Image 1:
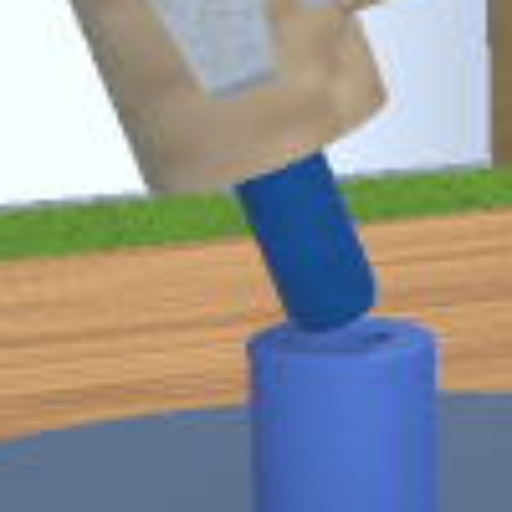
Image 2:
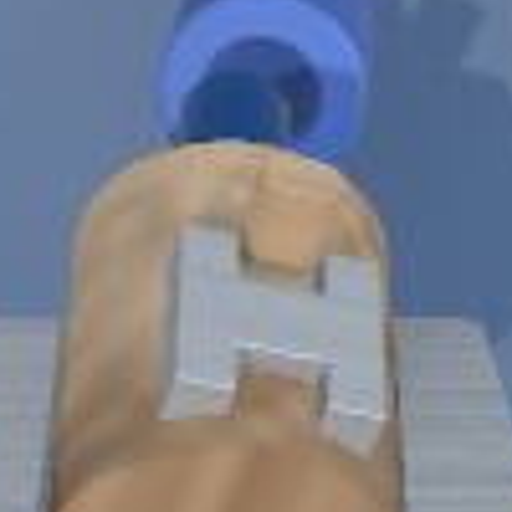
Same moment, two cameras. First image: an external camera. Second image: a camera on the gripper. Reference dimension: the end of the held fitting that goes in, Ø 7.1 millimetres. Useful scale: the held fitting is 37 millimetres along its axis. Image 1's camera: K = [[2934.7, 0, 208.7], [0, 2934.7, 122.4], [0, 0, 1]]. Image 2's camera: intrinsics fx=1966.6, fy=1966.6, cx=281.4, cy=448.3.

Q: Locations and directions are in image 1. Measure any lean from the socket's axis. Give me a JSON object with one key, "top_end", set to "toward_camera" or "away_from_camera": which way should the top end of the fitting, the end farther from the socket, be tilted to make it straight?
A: {"top_end": "away_from_camera"}

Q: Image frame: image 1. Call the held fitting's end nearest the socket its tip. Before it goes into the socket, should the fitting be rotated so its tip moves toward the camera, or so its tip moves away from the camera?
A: It should be rotated so its tip moves toward the camera.

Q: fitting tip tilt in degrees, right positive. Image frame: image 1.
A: 19

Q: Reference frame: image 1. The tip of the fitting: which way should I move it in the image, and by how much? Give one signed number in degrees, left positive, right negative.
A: 19°

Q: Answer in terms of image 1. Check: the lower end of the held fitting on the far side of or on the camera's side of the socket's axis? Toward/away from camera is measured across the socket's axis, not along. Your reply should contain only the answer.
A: far side

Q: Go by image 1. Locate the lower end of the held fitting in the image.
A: (337, 316)

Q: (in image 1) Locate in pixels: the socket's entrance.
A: (340, 335)

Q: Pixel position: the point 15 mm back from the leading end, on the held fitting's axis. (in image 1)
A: (263, 130)

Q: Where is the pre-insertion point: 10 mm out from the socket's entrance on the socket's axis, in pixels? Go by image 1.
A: (336, 200)

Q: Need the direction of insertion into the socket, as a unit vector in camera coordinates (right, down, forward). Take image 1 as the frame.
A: [0.04, 0.99, 0.14]

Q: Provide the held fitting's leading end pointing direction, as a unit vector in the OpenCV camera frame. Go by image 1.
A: [0.37, 0.90, 0.22]

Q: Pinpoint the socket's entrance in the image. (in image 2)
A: (260, 96)

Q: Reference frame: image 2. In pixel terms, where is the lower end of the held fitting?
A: (234, 101)

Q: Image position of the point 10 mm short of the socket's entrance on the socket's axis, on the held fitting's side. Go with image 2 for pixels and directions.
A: (246, 155)

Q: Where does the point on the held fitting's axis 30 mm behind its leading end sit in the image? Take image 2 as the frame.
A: (226, 463)

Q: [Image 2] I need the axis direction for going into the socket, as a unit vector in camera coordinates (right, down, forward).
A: [0.08, -0.51, 0.86]

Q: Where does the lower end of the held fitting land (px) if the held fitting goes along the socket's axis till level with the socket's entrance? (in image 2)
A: (236, 95)

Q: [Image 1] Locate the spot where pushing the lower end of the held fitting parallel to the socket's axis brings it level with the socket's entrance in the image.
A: (338, 331)
